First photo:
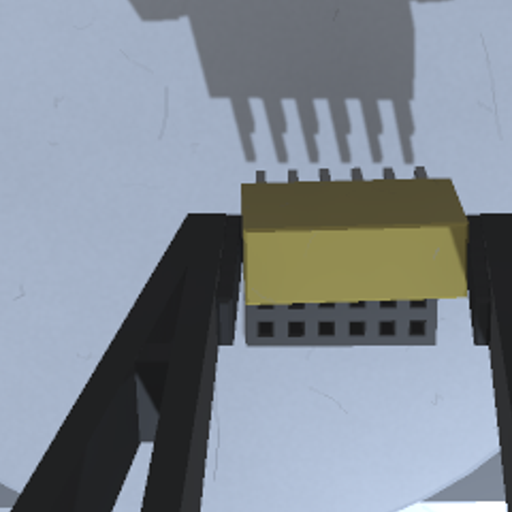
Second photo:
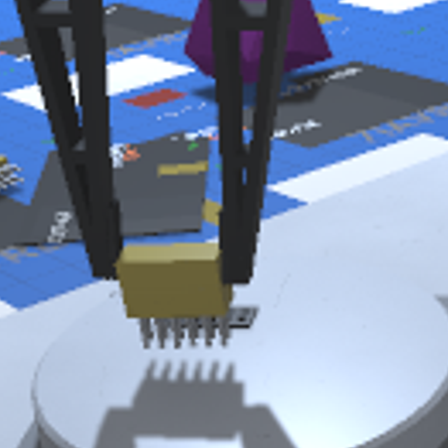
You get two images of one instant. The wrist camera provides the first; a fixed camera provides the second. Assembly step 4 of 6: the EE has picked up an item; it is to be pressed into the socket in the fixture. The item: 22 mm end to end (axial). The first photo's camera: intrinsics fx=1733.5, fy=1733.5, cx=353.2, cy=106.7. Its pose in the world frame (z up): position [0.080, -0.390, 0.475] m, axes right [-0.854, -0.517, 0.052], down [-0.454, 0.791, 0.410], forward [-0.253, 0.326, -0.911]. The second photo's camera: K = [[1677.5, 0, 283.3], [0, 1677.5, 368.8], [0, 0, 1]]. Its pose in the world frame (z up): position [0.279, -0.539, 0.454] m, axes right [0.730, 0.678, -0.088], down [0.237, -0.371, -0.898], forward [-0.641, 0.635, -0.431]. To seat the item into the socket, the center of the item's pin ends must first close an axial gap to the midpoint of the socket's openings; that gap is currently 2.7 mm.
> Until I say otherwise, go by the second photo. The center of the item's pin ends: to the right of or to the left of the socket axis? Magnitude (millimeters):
Left, 5.0 mm

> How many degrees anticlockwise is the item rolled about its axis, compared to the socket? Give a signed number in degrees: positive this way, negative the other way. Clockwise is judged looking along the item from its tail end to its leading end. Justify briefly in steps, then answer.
Across its leading end, its midline runs from (147, 342) to (229, 341)
Matched to the socket, that would run from (147, 342) to (228, 342)
So it's rolled about 1° anticlockwise
=> 1

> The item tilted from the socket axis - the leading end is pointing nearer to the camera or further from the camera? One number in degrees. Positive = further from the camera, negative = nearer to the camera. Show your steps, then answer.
If it were straight, the item would be seen about 60° from end-on
It's seen about 60° from end-on
Its tail end leans 60 - 60 = 0°
=> 0

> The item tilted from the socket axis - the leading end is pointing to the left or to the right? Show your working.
Leading end at (187, 342)
20 mm back along its center line: (171, 262)
If it were straight, that would be at (174, 260)
The difference has a component of 3.1 px to the left
At about 4.76 px/mm, that's 3.1 / 4.76 = 0.7 mm
Its tail end leans asin(0.7 / 20) = 2° that way, so its leading end points to the right
=> Right

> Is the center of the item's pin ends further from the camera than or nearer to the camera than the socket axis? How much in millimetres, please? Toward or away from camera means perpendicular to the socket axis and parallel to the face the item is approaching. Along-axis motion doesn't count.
Nearer, 15.9 mm

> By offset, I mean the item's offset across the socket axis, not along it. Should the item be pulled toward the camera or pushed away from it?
pushed
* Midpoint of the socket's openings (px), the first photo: (342, 314)
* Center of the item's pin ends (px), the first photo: (340, 187)
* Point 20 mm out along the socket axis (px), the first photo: (351, 397)
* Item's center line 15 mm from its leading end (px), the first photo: (350, 237)
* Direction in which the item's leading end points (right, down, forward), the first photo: [-0.08, -0.29, 0.95]
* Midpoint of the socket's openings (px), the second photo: (206, 314)
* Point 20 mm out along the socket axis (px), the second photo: (194, 235)
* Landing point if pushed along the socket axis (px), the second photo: (189, 353)
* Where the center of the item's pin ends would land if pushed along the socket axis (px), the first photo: (338, 179)

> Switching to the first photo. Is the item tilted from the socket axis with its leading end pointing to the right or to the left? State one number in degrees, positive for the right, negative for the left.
-2

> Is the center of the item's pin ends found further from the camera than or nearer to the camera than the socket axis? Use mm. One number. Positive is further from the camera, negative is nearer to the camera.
-16.6
